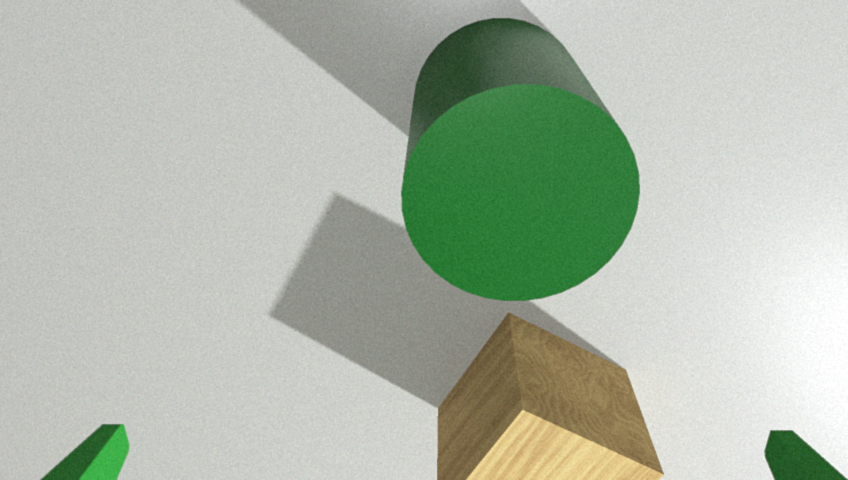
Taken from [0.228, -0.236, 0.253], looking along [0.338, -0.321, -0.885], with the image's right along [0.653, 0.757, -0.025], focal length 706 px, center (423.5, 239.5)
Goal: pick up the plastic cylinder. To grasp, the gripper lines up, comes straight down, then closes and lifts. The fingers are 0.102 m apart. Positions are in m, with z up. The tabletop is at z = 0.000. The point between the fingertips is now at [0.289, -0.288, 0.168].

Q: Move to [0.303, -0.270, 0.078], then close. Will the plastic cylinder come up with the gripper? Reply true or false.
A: true

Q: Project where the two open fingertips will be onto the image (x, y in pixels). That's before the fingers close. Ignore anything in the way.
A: [341, 198] and [719, 199]

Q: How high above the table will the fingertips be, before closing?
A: 0.078 m
